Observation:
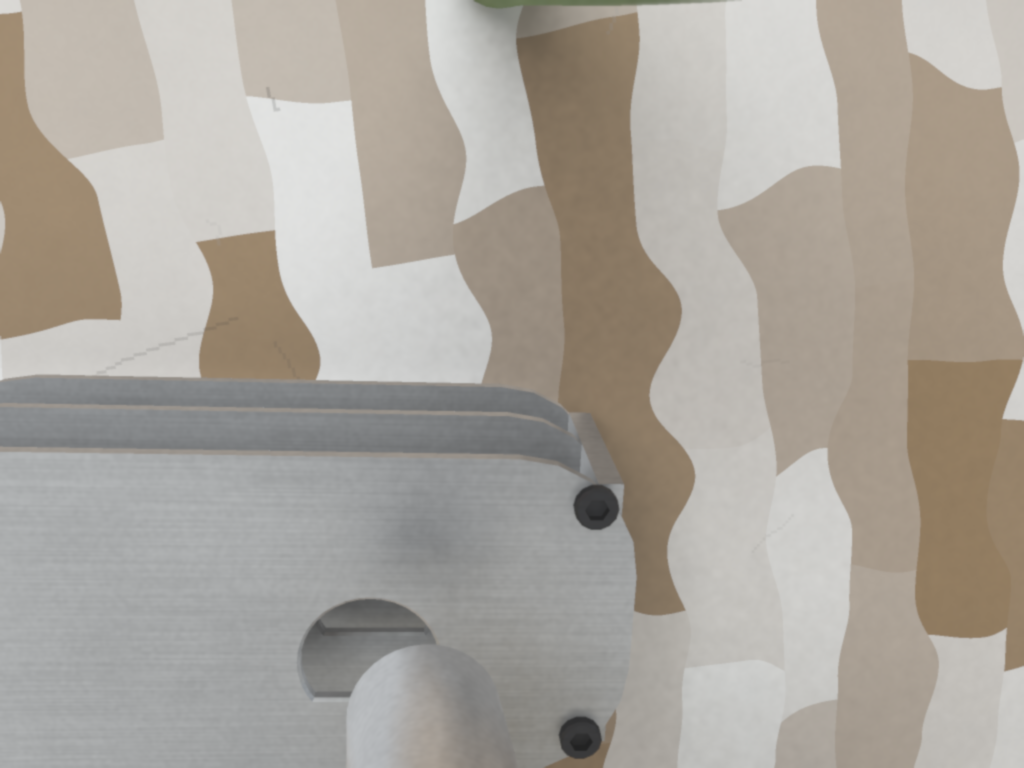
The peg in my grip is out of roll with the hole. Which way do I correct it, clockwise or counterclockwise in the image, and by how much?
Clockwise, by 1.7°.
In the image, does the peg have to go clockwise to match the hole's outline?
Yes.
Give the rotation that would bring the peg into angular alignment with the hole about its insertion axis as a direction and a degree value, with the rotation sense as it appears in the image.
clockwise 1.7 deg
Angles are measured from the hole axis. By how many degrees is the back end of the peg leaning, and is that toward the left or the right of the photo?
3.5°, toward the right.
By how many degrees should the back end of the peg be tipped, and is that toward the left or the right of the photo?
3.5°, toward the left.
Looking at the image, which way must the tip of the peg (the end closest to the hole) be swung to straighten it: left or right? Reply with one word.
right
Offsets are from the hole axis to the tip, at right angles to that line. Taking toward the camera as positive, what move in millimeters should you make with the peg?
-6 mm
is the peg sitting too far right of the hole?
yes
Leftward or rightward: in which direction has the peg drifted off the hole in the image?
Rightward
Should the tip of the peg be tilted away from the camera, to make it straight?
No
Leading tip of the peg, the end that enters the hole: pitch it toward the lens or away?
Toward the lens
